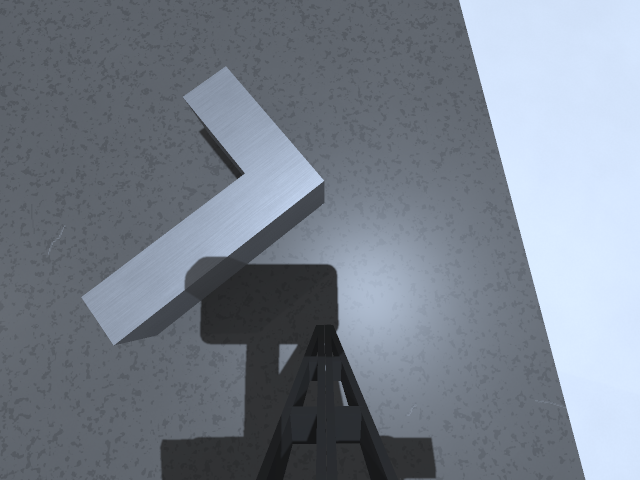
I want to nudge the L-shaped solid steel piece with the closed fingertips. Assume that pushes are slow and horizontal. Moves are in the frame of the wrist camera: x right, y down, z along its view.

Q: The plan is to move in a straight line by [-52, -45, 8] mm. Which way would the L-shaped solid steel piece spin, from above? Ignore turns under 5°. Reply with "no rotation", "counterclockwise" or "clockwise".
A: clockwise
